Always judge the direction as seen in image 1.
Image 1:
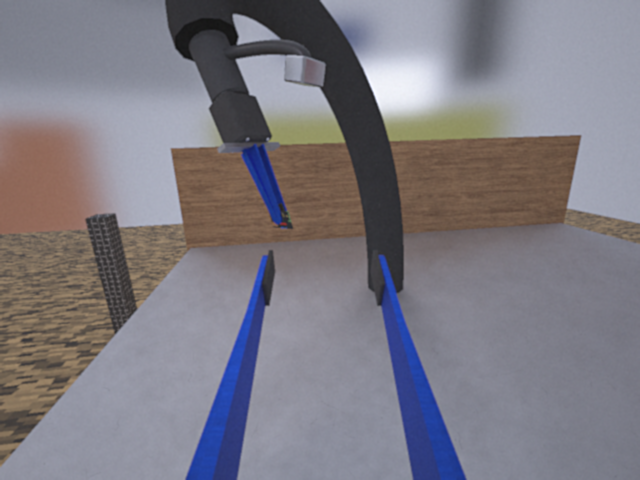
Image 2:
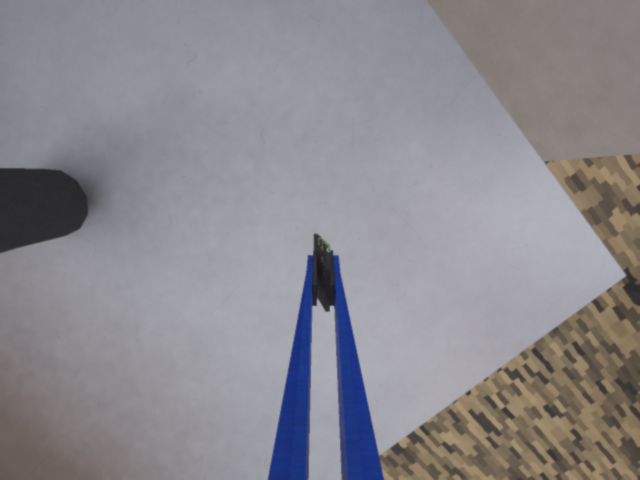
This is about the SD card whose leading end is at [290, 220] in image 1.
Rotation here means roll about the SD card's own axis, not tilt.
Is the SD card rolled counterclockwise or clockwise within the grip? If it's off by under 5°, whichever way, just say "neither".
Counterclockwise
